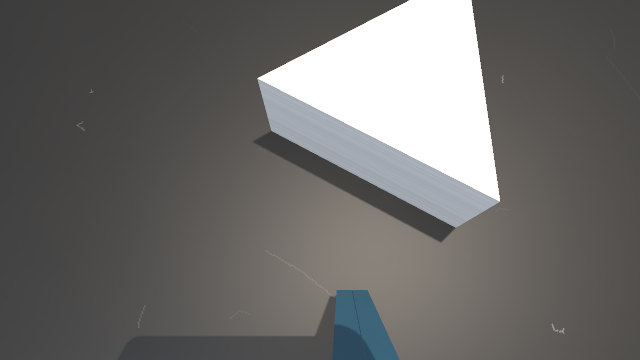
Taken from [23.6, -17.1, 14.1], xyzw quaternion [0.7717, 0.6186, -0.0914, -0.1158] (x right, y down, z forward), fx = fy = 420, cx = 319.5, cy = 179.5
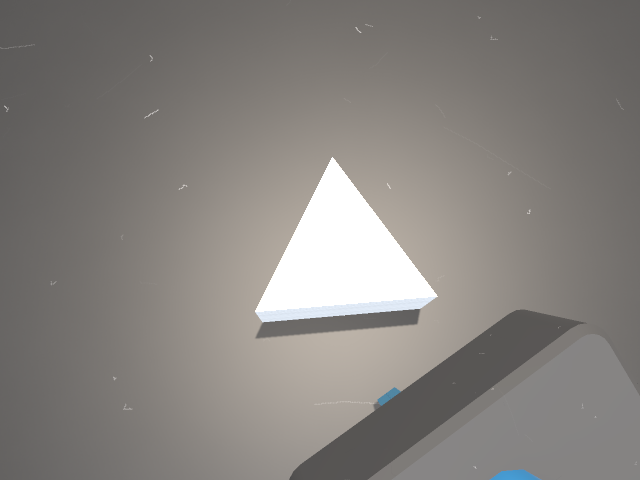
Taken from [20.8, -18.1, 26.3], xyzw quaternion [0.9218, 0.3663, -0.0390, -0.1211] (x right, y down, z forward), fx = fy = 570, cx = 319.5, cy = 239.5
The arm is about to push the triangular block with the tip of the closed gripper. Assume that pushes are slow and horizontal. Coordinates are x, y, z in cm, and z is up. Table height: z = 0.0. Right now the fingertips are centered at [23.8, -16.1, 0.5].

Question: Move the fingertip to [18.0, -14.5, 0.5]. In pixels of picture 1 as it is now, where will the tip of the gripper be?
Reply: [355, 129]

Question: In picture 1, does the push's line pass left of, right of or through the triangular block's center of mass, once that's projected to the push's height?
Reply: Left of it

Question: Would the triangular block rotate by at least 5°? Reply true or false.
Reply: true

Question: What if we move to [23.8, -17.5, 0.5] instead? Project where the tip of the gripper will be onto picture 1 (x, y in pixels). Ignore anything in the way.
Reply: [306, 318]
